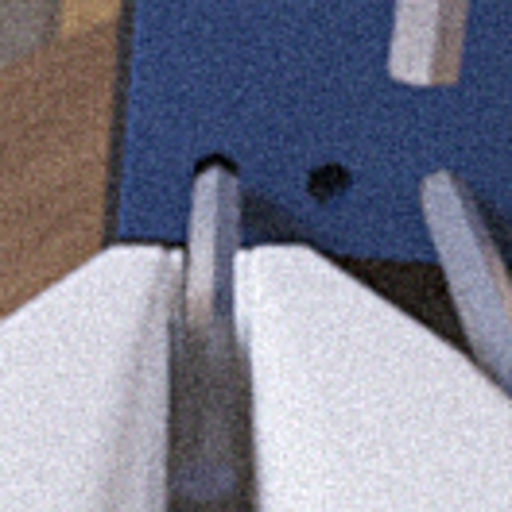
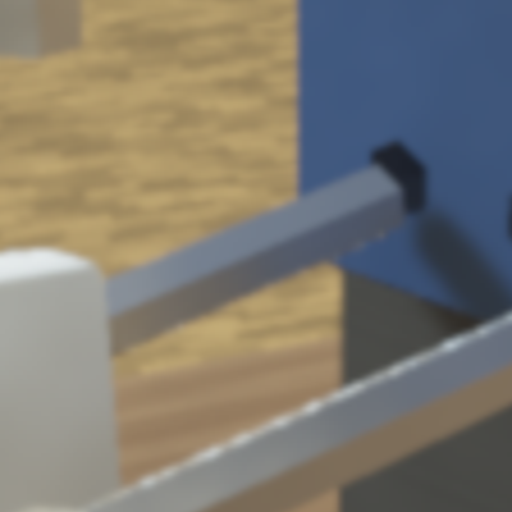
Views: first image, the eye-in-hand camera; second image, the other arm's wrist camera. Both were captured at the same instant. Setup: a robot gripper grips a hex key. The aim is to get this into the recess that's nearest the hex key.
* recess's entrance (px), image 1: [216, 174]
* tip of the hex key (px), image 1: [217, 188]
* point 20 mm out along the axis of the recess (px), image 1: [216, 241]
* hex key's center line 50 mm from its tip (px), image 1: [206, 423]
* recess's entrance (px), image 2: [398, 179]
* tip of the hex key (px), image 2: [382, 199]
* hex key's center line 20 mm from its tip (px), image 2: [174, 290]
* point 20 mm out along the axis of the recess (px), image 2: [196, 256]
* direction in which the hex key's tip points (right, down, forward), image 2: [0.61, -0.30, 0.73]
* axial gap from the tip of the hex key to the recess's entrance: 2 mm
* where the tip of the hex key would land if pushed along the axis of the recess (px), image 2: [400, 193]
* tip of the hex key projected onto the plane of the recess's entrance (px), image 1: [217, 183]

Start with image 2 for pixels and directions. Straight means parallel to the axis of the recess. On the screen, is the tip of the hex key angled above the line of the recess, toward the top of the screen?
Yes

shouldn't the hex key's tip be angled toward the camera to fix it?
no
